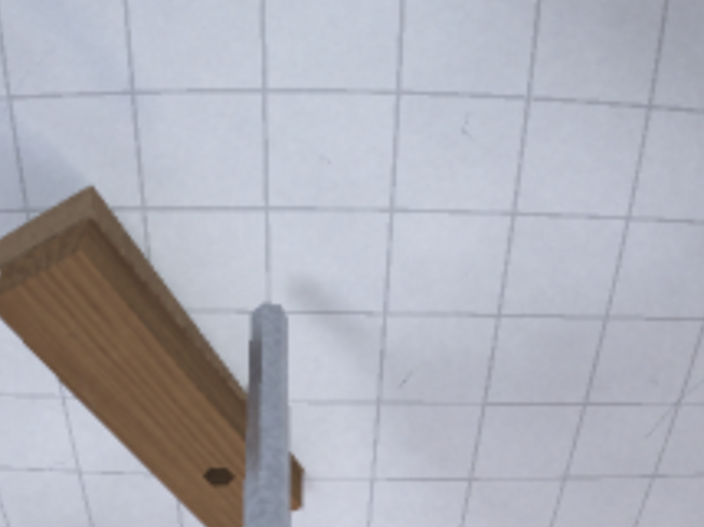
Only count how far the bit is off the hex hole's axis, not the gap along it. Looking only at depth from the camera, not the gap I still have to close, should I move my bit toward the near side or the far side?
Toward the far side.
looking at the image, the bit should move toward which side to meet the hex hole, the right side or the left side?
the left side
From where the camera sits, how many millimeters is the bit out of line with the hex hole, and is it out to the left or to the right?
8 mm, to the right
